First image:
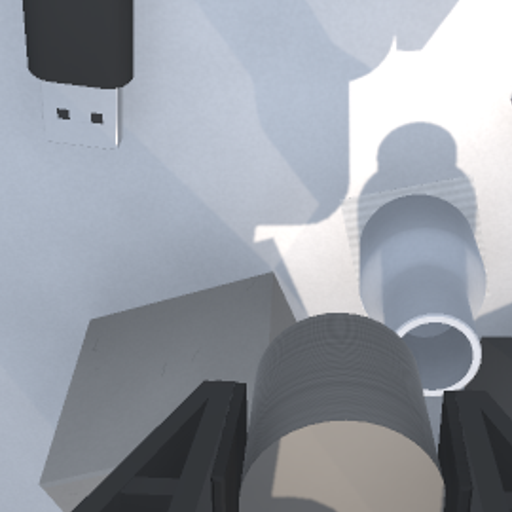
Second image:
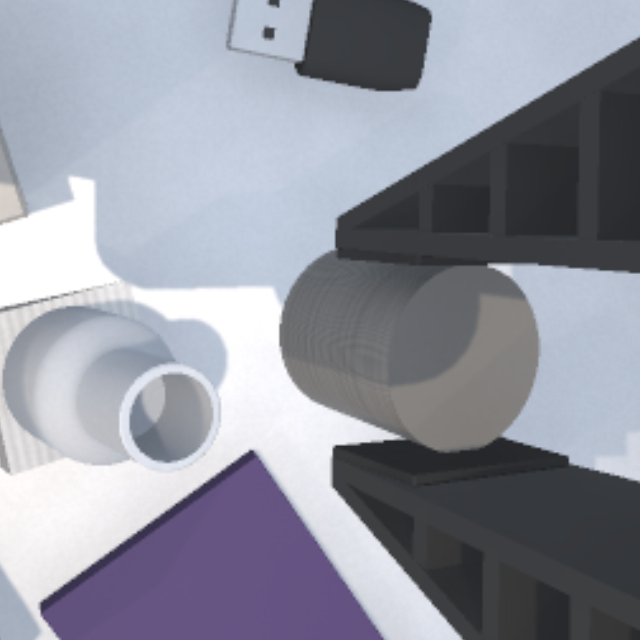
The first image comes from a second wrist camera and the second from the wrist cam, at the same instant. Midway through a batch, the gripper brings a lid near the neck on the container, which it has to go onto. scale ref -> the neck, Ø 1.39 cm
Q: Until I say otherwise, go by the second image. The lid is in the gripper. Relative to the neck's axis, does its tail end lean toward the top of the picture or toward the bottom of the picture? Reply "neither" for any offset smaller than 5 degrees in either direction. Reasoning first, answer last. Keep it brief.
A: Leading end at [350, 327]
20 mm back along its center line: [461, 357]
If it were straight, that would be at [458, 347]
The difference has a component of 8.4 px toward the bottom of the picture
At about 10.34 px/mm, that's 8.4 / 10.34 = 0.8 mm
Its tail end leans asin(0.8 / 20) = 2° that way, so its leading end points toward the top of the picture
Answer: neither

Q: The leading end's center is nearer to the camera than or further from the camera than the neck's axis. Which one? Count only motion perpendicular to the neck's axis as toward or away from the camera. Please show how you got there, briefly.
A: The second image: leading end at [350, 327], neck at [172, 417]
The first image: leading end at [337, 385], neck at [433, 357]
Let g be the gap along the axis, d the offset away from the second image's camera, and s the offset downward in the second image
s ≈ -16.1 mm
In the second image it looks 14.0 mm out along the axis: 0.42 g + 0.9 d + 0.12 s = 14.0
In the first image it looks 1.6 mm out along the axis: 0.51 g - 0.75 d + 0.43 s = 1.6
Solving: g = 25.3 mm, d = 5.9 mm
Answer: Further

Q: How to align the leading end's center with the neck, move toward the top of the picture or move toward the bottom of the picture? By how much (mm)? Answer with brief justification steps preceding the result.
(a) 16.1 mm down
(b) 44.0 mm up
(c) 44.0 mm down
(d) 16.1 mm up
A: Leading end at [350, 327], neck at [172, 417]
Gap along the axis ≈ 25.3 mm
Pushed straight on, it lands at [249, 308]
Its miss has a component of 126.5 px toward the top of the picture
Scale that way ≈ 7.84 px/mm
Offset = 126.5 / 7.84 = 16.1 mm
Answer: a

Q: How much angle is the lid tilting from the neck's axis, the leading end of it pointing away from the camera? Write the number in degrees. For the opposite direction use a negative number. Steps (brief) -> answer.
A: If it were straight, the lid would be seen about 32° from end-on
It's seen about 34° from end-on
Its tail end leans 34 - 32 = 2° further from the camera, so its leading end points nearer to the camera
Answer: -2
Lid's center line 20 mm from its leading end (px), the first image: [342, 502]
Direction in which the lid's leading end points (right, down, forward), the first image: [-0.02, -0.39, 0.92]
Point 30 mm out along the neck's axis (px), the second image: [284, 465]
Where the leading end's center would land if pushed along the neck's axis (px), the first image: [342, 287]

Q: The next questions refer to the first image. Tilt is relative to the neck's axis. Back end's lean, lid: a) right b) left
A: a

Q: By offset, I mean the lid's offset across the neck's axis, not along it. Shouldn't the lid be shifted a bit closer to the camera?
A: No
